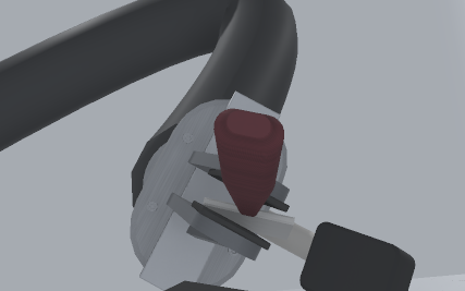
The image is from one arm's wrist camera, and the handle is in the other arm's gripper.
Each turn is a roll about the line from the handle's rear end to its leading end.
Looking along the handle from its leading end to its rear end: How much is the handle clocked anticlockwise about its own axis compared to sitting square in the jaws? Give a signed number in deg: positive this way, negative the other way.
16

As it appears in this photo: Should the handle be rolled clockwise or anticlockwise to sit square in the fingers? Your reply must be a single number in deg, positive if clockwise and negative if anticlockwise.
16
